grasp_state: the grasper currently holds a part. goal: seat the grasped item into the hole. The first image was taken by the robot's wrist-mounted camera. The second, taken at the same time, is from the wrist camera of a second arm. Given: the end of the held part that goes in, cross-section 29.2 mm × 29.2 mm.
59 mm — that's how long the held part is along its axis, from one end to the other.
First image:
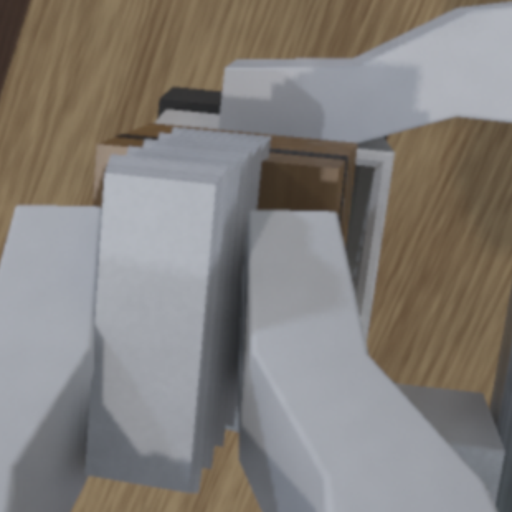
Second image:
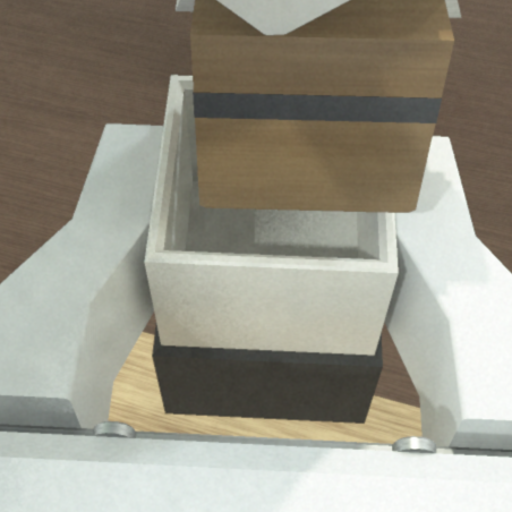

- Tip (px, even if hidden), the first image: (244, 232)
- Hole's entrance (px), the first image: (256, 258)
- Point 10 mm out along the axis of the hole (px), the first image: (255, 274)
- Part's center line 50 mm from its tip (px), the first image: (167, 315)
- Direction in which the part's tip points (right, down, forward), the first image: [0.28, -0.22, 0.93]
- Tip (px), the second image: (304, 140)
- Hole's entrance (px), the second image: (274, 164)
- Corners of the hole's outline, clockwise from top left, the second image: (183, 84), (373, 92), (380, 256), (162, 246)
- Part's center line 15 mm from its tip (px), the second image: (311, 60)
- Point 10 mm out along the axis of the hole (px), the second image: (276, 121)
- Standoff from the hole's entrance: 3.2 mm
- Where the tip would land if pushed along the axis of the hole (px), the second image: (303, 153)
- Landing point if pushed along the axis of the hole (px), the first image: (245, 228)

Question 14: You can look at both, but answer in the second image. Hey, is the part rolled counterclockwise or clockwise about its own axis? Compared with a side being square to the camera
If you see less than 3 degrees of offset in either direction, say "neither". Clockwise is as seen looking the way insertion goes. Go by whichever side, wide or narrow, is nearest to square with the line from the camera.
Counterclockwise

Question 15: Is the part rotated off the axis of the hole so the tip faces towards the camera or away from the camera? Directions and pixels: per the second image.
Towards

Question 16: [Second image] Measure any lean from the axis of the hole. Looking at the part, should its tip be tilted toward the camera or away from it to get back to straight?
away

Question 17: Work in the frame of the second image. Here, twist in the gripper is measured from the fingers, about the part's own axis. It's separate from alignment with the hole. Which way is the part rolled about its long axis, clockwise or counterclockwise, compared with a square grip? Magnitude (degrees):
Clockwise, 3.2 degrees

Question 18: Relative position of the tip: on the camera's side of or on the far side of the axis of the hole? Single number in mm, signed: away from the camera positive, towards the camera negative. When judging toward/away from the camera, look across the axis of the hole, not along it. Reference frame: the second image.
2.3

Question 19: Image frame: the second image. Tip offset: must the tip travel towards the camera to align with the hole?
Yes

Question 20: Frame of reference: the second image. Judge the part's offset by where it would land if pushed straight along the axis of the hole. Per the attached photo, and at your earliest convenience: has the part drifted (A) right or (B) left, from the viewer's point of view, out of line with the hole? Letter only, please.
A

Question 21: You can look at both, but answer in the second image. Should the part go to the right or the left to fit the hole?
It should go to the left.

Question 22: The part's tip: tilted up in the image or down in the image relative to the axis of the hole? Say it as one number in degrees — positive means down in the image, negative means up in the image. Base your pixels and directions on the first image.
0.7

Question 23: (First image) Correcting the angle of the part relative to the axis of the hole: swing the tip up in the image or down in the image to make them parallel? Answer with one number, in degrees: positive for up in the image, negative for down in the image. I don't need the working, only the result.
0.7

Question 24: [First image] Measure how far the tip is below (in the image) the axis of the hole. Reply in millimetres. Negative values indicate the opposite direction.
-4.5

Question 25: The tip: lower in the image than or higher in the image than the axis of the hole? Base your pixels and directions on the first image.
Higher
